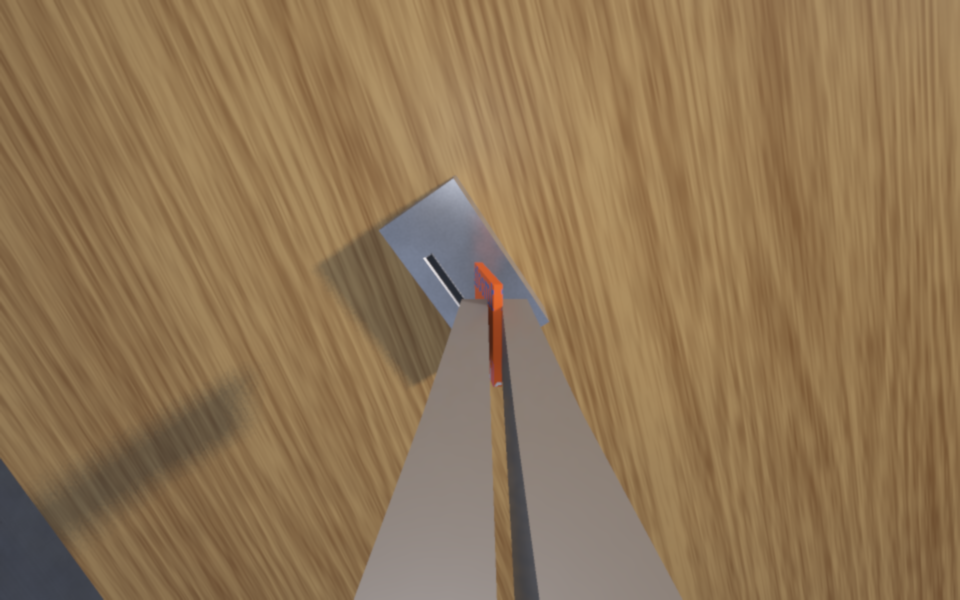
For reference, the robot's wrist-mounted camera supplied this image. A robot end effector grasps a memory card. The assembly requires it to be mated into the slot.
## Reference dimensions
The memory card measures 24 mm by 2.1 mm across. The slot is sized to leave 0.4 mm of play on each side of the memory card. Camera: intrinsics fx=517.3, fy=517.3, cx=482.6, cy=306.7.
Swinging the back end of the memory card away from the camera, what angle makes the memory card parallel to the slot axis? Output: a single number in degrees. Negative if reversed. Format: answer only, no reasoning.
+6

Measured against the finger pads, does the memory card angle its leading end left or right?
Left

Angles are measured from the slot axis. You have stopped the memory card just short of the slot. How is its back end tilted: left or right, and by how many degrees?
Right, 7°

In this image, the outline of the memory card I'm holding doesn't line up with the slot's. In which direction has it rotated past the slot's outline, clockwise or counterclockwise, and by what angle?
Clockwise, 34°.

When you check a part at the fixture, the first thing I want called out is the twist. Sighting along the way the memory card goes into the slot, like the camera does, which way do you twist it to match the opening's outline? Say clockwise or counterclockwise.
counterclockwise

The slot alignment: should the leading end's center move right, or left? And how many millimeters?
10.0 mm left

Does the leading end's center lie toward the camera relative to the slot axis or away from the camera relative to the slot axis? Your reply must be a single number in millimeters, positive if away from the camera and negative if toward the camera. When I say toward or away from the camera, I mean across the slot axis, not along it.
-6.7

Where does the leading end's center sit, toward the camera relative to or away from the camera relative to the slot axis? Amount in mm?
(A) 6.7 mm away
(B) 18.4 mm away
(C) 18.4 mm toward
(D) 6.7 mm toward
D
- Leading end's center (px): x=478, y=304
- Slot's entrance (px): x=448, y=284
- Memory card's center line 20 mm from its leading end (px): x=489, y=322
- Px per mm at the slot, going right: 2.8
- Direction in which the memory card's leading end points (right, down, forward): [-0.14, -0.24, 0.96]
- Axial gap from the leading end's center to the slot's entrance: 37.6 mm
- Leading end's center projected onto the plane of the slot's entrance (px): x=479, y=269
